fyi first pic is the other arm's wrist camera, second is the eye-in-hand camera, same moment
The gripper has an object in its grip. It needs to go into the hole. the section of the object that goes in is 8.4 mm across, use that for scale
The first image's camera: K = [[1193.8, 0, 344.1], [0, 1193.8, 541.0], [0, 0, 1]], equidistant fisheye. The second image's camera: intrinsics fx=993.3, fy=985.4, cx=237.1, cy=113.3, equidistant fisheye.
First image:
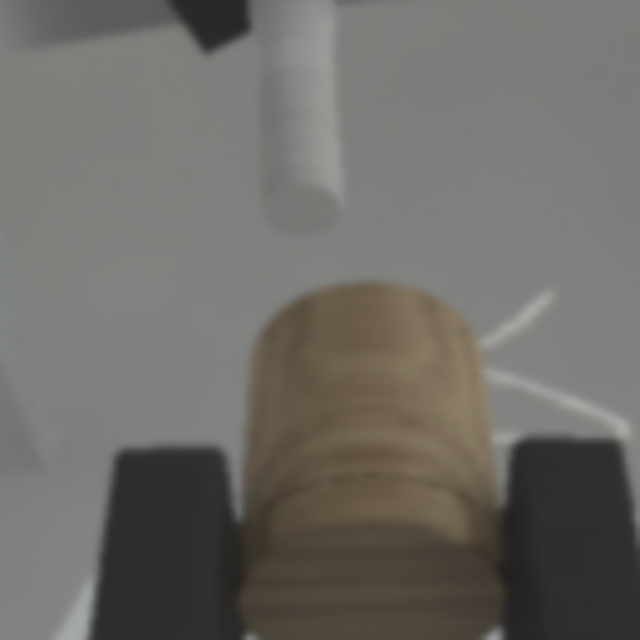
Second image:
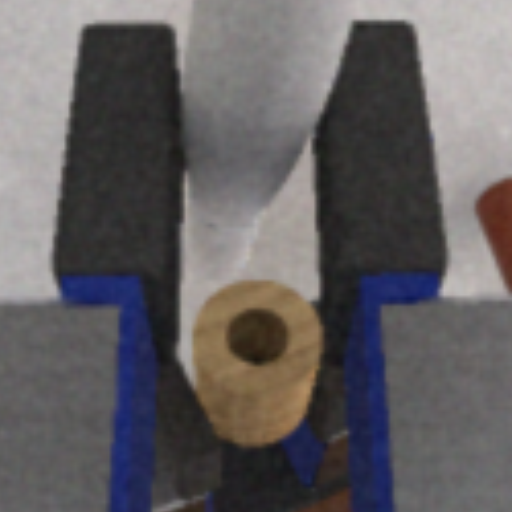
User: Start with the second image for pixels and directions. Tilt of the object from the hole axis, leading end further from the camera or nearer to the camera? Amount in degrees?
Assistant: Further, 13.4°
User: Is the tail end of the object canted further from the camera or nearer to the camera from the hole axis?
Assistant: Nearer
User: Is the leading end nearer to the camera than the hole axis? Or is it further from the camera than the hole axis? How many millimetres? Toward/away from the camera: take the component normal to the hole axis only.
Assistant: Nearer, 0.5 mm
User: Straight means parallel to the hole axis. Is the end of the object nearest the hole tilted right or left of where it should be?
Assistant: left
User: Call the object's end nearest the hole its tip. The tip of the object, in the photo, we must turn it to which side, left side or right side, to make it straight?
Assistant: right
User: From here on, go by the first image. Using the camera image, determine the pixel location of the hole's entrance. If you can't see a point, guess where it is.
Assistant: [366, 371]
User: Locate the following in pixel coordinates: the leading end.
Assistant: [302, 210]
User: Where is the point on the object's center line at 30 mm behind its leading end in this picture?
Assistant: [292, 19]
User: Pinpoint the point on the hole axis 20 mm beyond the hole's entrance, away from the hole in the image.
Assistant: [362, 227]
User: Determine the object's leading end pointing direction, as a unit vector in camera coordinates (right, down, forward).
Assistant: [0.06, 0.91, -0.41]
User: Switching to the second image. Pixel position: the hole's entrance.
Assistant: [257, 336]
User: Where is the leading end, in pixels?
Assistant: [215, 250]
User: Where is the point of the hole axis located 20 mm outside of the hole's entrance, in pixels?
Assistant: [264, 274]
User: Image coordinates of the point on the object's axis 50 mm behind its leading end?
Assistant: [255, 80]
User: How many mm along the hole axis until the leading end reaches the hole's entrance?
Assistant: 26.8 mm
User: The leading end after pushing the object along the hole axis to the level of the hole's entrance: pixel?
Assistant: [214, 336]
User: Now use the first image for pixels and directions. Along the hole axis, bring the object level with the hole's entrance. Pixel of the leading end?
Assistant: [296, 395]
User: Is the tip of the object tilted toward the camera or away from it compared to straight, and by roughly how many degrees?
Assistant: Away from the camera, 13.7°
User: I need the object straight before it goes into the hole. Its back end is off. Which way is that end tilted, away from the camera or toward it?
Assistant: Toward the camera.
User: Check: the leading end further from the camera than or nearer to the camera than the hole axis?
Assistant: Further
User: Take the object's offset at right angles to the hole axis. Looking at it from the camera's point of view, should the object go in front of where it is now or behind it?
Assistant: front
